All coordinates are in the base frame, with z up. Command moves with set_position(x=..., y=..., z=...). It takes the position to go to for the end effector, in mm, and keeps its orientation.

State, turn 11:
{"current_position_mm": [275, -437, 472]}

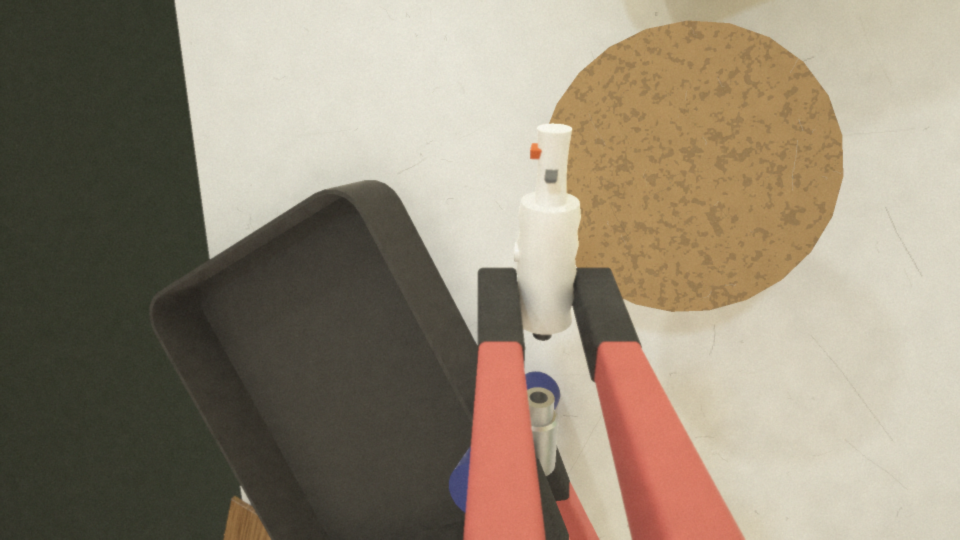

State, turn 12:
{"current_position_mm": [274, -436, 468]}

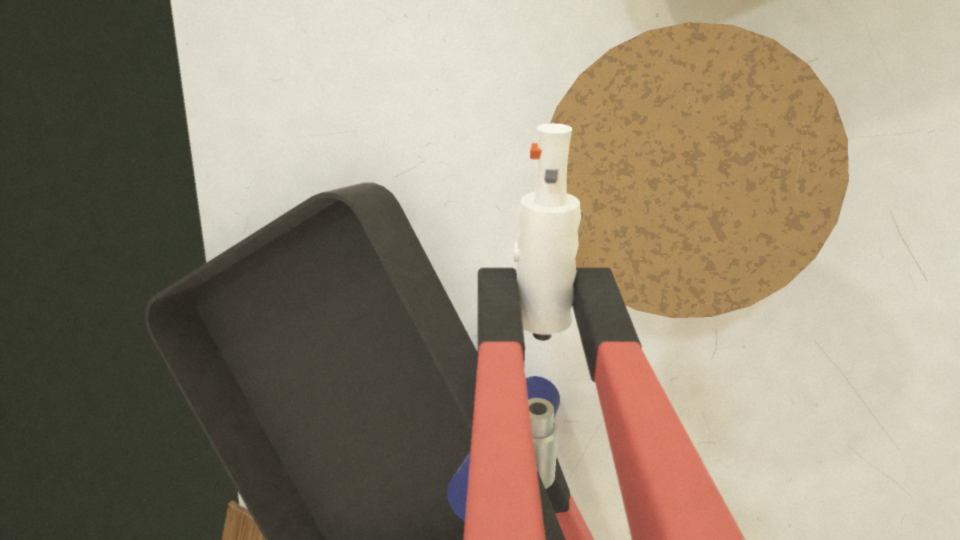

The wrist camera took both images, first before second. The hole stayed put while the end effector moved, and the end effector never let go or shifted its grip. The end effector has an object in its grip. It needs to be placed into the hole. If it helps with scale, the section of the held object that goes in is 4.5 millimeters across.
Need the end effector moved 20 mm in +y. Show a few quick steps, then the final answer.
Now at [274, -436, 468]
Move by [0, 20, 0]
x: 274 + 0 = 274
y: -436 + 20 = -416
z: 468 + 0 = 468
Answer: set_position(x=274, y=-416, z=468)
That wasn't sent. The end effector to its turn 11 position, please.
set_position(x=275, y=-437, z=472)
